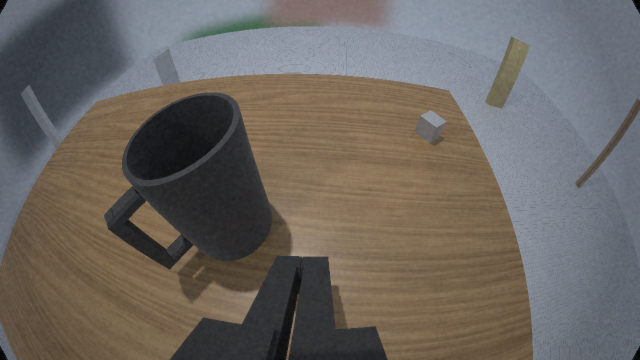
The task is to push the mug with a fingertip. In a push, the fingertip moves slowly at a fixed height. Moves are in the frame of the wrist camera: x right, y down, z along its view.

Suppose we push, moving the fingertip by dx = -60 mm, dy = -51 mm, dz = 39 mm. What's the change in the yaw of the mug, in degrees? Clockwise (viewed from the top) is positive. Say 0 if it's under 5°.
-46
